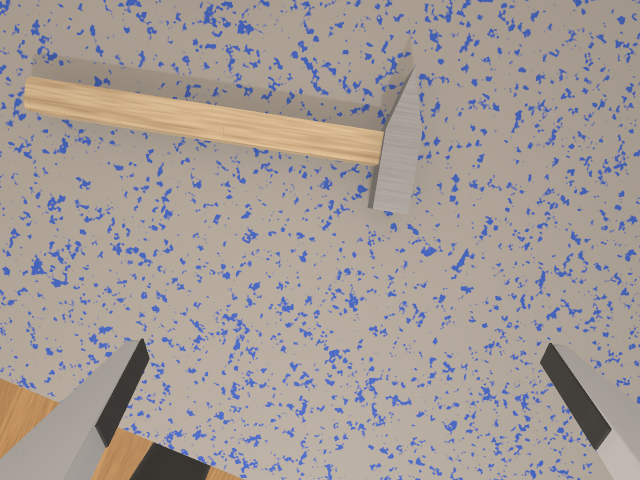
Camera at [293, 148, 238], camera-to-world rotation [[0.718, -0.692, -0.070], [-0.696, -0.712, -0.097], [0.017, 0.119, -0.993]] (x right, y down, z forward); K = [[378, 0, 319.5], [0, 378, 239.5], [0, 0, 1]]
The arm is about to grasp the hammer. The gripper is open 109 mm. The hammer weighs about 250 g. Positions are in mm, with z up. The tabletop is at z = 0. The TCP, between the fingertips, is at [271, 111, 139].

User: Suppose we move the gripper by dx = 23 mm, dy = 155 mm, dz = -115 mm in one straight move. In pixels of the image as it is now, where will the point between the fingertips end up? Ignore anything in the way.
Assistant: [159, 34]

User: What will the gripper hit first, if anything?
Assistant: Nothing
